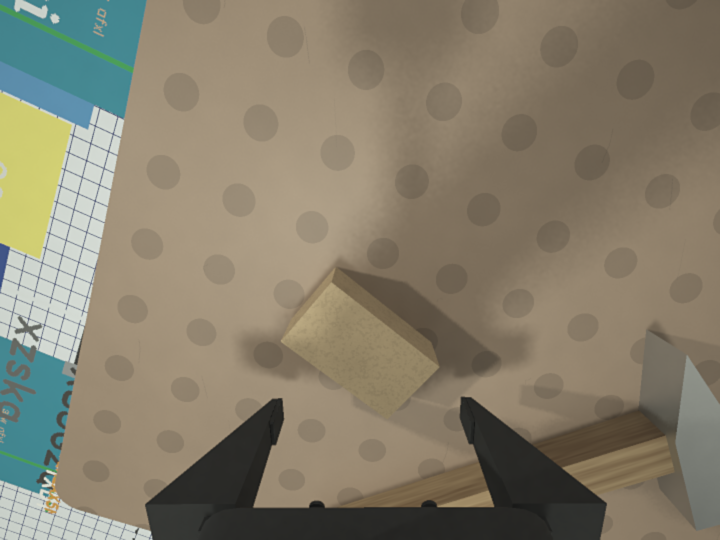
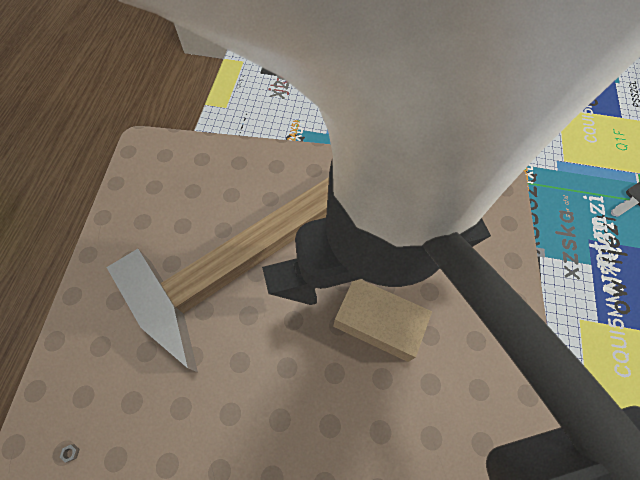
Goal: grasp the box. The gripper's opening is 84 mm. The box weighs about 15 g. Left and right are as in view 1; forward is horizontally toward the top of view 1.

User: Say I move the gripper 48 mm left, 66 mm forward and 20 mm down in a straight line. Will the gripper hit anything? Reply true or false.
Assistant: true
